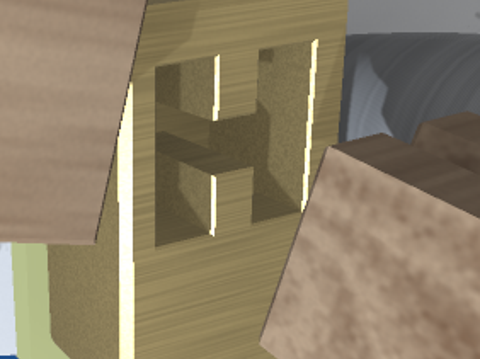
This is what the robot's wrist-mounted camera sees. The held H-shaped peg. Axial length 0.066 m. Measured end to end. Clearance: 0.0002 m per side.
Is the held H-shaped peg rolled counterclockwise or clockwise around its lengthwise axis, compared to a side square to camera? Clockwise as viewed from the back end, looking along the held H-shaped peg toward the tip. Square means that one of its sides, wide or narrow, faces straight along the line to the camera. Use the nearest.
counterclockwise

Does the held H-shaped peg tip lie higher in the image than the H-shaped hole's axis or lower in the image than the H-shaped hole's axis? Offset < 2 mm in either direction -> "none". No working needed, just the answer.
lower

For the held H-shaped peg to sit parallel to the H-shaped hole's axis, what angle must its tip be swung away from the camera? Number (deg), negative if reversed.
14.3

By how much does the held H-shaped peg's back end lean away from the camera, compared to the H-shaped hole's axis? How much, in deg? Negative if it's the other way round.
14.3

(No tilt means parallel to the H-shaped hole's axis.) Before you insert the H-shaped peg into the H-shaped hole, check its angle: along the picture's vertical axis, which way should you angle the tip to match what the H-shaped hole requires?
Down

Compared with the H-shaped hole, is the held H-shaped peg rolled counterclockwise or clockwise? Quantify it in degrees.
clockwise, 4.4 degrees

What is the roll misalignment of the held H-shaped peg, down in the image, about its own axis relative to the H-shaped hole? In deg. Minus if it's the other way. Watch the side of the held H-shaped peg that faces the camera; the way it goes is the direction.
-4.4

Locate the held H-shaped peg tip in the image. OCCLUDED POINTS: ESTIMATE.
(358, 224)

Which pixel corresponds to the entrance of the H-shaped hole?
(236, 145)

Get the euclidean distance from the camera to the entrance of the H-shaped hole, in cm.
14.0 cm

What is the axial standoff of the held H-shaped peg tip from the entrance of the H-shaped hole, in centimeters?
2.7 cm

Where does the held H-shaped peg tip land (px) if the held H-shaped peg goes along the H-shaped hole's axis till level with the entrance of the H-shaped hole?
(229, 170)

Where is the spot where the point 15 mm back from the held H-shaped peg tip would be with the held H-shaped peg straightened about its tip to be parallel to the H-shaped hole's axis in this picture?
(460, 266)

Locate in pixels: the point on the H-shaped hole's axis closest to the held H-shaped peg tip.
(367, 192)
